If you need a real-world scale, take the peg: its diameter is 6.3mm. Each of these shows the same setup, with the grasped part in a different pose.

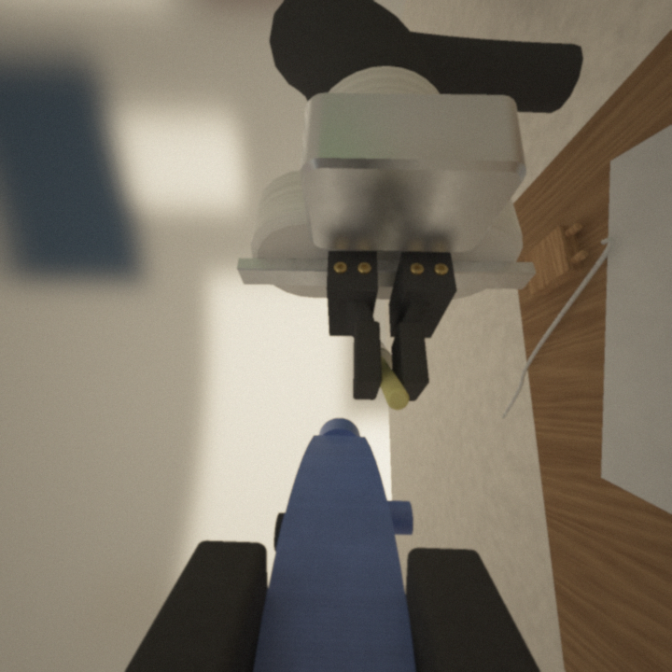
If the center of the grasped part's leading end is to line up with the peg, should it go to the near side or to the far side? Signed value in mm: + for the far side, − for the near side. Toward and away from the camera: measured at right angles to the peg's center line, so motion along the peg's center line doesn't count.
-7
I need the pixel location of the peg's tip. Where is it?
(398, 400)

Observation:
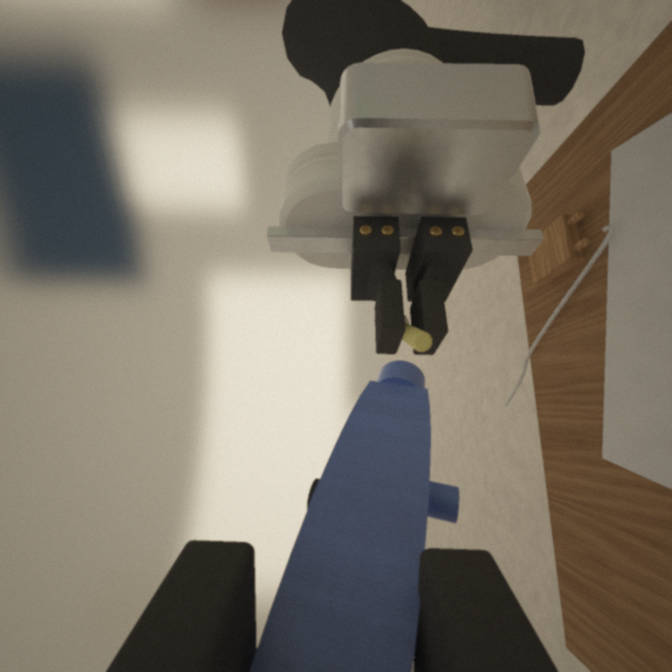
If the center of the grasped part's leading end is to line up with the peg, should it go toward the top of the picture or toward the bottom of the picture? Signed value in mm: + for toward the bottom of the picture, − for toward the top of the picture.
-7
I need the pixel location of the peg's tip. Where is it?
(422, 342)

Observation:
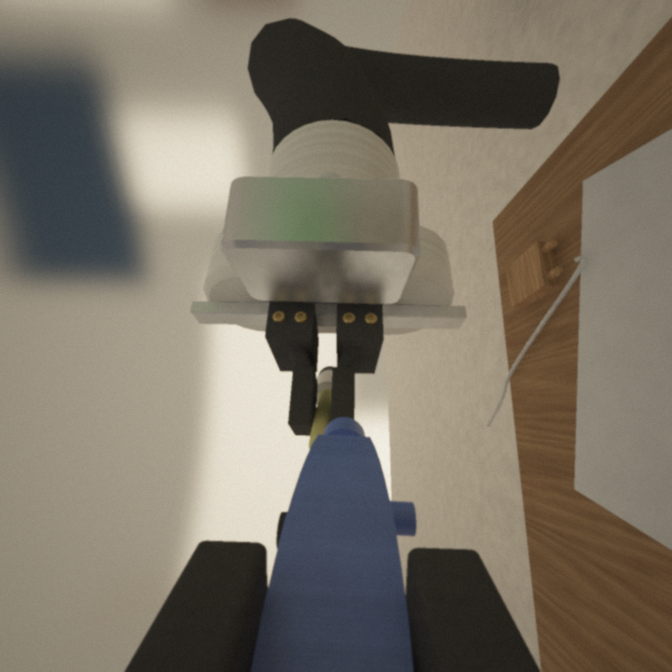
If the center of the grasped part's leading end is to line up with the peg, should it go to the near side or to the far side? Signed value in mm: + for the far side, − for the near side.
7
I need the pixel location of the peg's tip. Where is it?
(318, 446)

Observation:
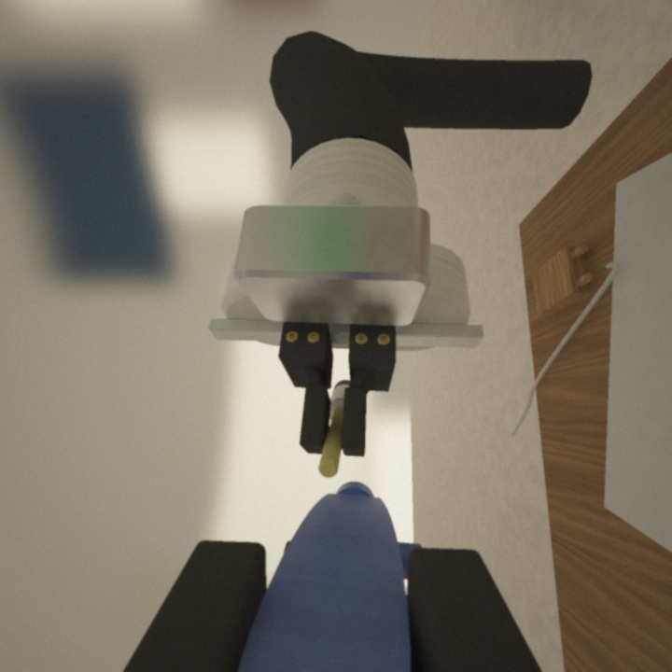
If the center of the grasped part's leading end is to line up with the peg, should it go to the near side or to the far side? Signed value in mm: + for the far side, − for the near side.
-3
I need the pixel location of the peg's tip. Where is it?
(327, 469)

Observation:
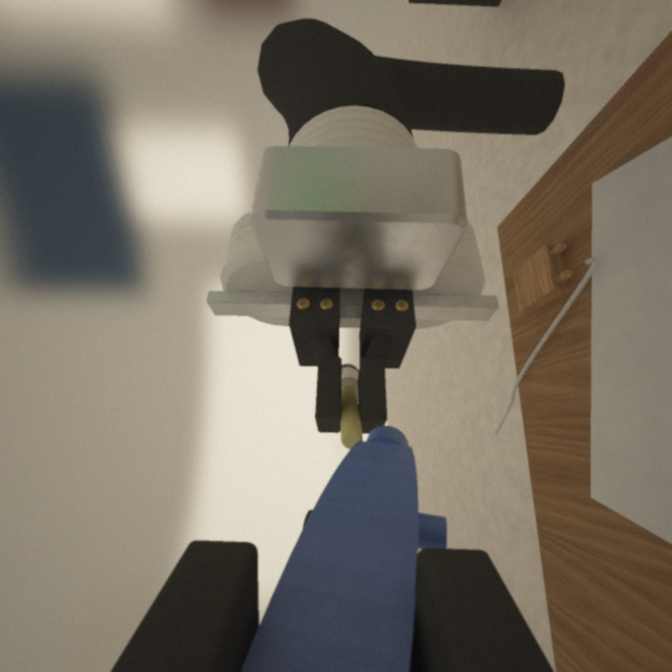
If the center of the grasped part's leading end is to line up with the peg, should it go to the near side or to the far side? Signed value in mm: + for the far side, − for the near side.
-3
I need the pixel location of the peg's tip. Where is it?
(351, 440)

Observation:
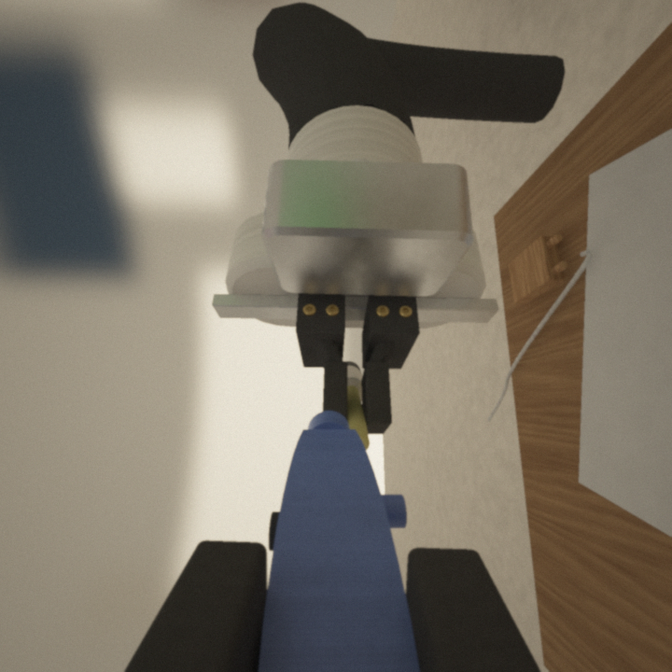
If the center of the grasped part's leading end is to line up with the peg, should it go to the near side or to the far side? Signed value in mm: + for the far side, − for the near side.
7
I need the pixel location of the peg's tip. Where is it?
(359, 444)

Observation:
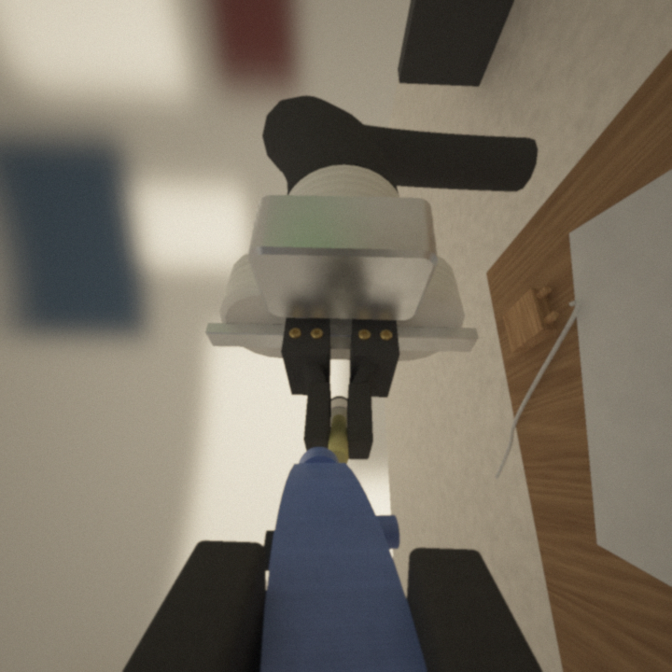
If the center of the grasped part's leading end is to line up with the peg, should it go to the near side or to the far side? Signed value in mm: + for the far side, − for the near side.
-2
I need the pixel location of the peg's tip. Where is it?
(337, 458)

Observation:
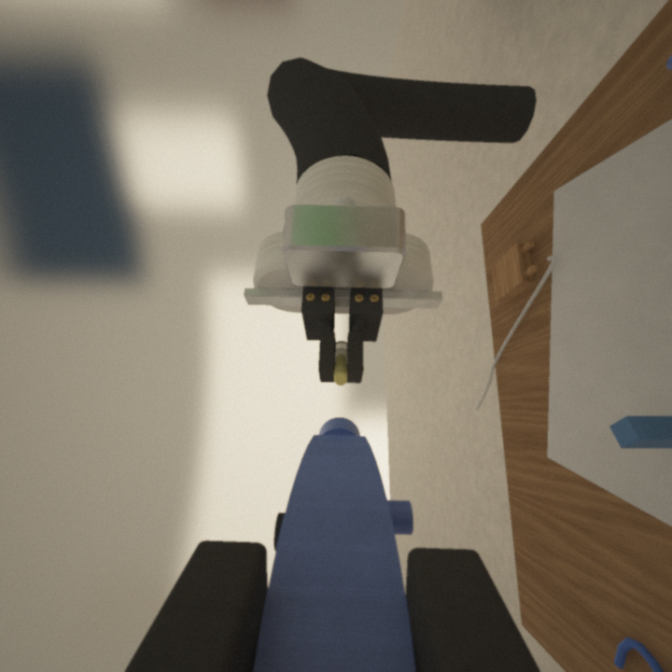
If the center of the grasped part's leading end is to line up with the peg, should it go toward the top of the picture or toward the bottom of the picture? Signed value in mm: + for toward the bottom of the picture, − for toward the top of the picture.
0
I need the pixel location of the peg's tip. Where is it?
(340, 379)
